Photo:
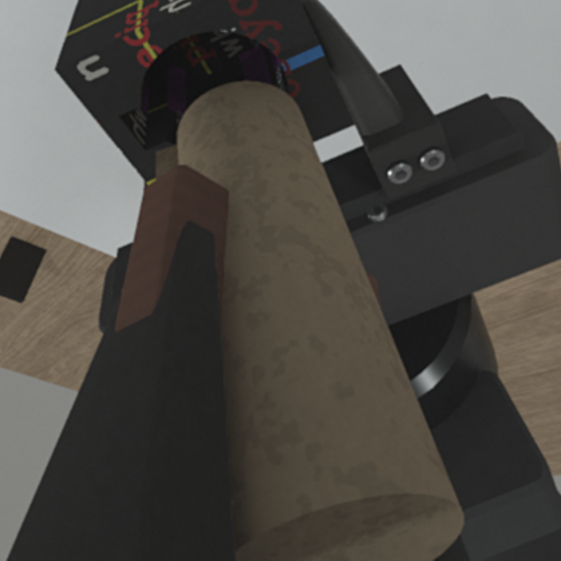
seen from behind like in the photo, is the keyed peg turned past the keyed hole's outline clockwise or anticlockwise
clockwise

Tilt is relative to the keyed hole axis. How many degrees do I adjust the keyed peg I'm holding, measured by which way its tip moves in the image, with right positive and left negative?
2°

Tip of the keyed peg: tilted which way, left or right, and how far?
2° to the left

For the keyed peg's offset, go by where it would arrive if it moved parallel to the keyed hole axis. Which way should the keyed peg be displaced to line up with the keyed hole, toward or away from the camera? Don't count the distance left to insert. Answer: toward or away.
toward

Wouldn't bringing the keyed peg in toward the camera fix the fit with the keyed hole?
Yes

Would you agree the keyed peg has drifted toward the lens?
No

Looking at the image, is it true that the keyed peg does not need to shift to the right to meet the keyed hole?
Yes

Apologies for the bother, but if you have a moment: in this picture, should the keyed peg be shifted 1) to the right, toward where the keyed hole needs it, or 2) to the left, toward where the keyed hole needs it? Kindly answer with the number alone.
2

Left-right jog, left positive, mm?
3.6 mm
